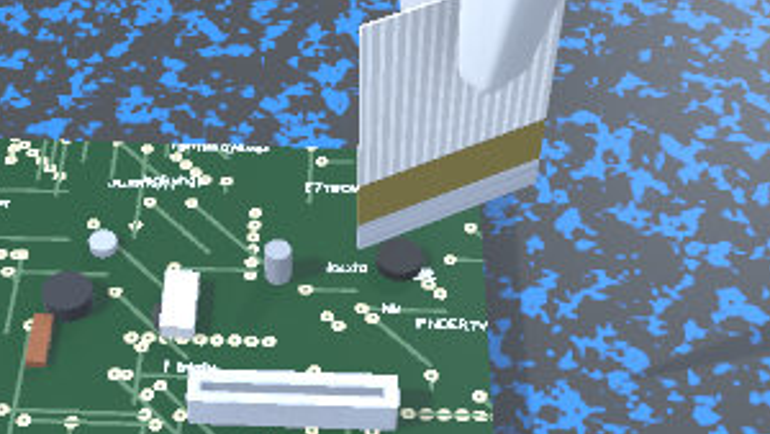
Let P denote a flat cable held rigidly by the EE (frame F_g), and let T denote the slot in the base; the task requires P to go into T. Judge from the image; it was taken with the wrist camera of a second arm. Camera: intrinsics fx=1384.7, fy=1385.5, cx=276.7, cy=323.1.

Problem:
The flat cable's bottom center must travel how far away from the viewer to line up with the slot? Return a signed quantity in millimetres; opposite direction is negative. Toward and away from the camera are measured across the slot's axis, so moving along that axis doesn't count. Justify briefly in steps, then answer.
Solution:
Bottom at [447, 214], slot at [292, 387]
Gap along the axis ≈ 27.6 mm
Pushed straight in, it lands at [427, 365]
Its miss has a component of 32.7 px away from the viewer
Scale that way ≈ 6.63 px/mm
Offset = 32.7 / 6.63 = 4.9 mm
Answer: -4.9
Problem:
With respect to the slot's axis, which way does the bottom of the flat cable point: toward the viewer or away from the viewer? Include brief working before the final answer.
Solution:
If it were straight, the flat cable would be seen about 43° from end-on
It's seen about 40° from end-on
Its top leans 43 - 40 = 3° toward the viewer, so its bottom points away from the viewer
Answer: Away
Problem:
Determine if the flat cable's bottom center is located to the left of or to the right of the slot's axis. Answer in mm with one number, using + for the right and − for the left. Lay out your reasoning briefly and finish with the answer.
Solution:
Bottom at [447, 214], slot at [292, 387]
Gap along the axis ≈ 27.6 mm
Pushed straight in, it lands at [427, 365]
Its miss has a component of 132.3 px to the right
Scale that way ≈ 8.17 px/mm
Offset = 132.3 / 8.17 = 16.2 mm
Answer: 16.2
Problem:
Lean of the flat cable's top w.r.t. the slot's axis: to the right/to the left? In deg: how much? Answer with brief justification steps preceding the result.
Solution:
Bottom at [447, 214]
10 mm back along its center line: [453, 151]
If it were straight, that would be at [456, 148]
The difference has a component of 3.2 px to the left
At about 9.87 px/mm, that's 3.2 / 9.87 = 0.3 mm
Its top leans asin(0.3 / 10) = 2° that way, so its bottom points to the right
Answer: Left, 2°
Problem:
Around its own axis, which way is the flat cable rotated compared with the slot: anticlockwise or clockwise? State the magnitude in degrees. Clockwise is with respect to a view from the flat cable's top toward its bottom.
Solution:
Anticlockwise, 26°
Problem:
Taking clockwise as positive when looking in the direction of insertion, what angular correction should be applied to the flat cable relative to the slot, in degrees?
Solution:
26°
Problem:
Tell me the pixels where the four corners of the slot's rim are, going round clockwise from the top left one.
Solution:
[202, 380], [384, 386], [384, 395], [201, 389]
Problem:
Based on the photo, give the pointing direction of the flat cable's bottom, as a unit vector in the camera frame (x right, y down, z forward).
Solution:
[0.04, 0.58, 0.81]
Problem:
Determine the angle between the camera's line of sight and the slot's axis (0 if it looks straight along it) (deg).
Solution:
35°
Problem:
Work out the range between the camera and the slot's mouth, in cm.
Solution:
16.9 cm
